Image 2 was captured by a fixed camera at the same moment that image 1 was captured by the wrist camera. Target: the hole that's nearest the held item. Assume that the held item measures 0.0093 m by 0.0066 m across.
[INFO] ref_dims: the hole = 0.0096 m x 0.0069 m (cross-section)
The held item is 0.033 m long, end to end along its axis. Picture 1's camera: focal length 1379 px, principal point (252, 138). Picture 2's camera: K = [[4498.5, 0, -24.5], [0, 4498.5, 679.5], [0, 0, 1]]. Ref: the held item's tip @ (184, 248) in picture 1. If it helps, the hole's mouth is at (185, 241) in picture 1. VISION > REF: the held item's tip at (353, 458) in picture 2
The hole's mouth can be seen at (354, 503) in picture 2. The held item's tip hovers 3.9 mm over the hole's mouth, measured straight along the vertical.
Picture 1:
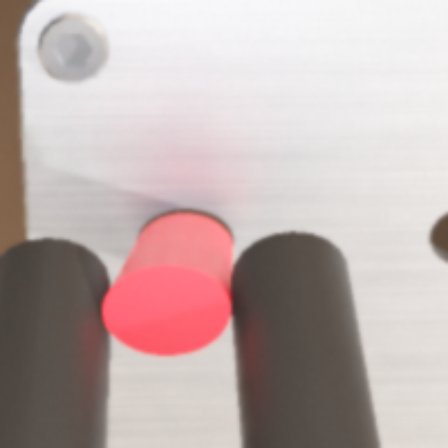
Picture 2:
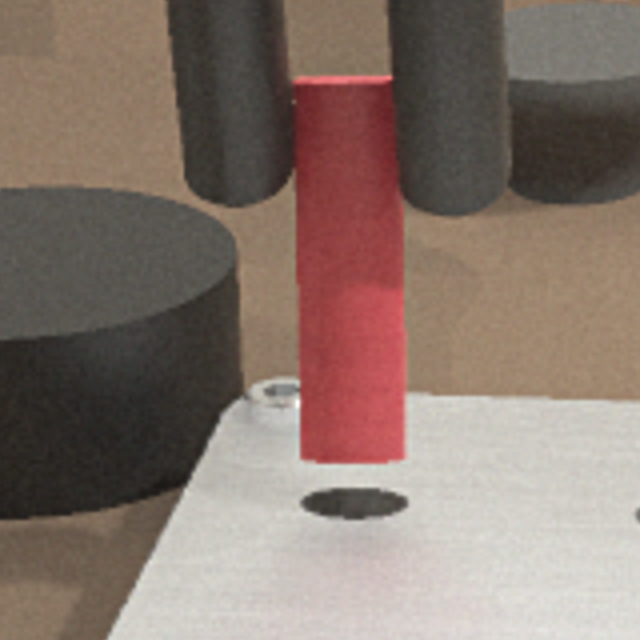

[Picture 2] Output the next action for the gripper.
Tilt the held item's back end 13° nearer to the camera, pivoting on its leading end. Move the held item 0.8 mm nearer to the camera. Then guide it straight in.
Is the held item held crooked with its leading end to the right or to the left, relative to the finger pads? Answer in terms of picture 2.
right
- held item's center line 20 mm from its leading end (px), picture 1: (175, 282)
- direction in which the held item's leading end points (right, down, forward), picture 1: [-0.01, -0.06, 1.00]
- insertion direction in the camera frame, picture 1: [-0.04, -0.28, 0.96]
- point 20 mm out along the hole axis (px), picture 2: (347, 287)
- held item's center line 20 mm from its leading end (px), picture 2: (349, 228)
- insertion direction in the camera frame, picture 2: [0.07, 0.90, 0.43]
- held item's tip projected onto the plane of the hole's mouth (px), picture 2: (355, 499)
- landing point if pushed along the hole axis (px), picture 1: (184, 233)
